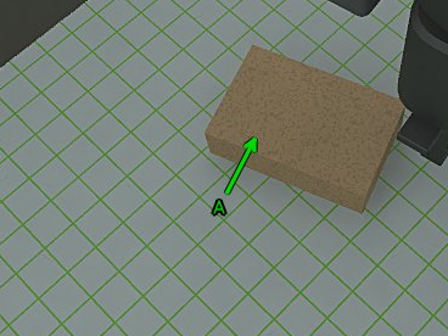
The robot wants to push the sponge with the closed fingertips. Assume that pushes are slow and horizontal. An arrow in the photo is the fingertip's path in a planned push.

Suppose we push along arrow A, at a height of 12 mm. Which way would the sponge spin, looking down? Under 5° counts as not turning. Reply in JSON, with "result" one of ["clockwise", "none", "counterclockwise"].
{"result": "clockwise"}
